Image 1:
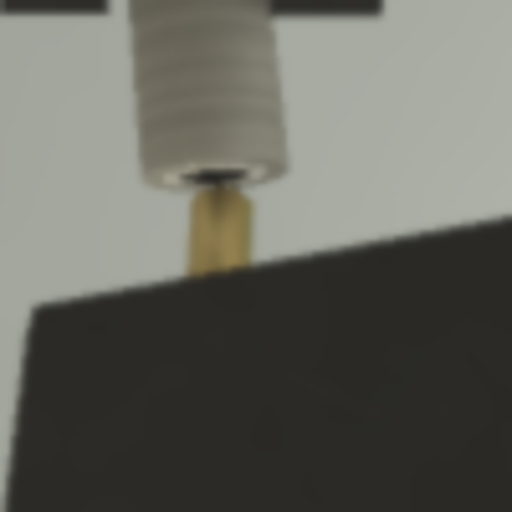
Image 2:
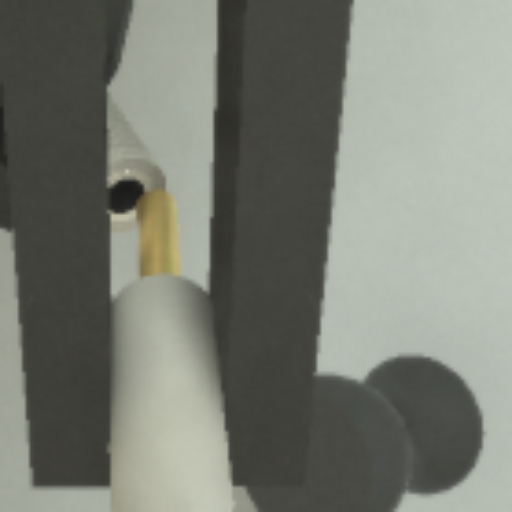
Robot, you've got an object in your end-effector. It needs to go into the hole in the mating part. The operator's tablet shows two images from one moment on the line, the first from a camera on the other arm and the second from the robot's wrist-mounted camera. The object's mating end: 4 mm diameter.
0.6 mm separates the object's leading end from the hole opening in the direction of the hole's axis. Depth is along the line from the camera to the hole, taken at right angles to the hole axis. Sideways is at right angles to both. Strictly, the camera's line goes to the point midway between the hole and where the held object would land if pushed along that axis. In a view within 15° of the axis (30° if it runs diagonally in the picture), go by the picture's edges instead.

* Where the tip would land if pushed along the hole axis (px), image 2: [154, 199]
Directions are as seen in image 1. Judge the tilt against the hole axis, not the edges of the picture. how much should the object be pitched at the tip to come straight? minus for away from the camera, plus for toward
+18.3°
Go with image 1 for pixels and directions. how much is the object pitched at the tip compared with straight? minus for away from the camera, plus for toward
-18.3°
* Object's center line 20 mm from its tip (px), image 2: [162, 330]
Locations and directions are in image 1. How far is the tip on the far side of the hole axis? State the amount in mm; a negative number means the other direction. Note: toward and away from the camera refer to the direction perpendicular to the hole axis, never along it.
3.4
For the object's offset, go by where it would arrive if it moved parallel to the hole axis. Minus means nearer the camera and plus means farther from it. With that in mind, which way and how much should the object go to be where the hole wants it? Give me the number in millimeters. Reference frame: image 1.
-3.4 mm
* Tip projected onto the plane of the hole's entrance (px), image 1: [222, 186]
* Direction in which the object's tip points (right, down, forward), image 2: [0.02, -0.61, 0.79]
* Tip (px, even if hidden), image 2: [156, 202]
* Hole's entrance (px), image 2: [124, 195]
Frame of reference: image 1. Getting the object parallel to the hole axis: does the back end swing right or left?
Right
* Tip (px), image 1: [223, 196]
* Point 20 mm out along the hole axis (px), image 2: [201, 318]
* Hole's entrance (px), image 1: [215, 175]
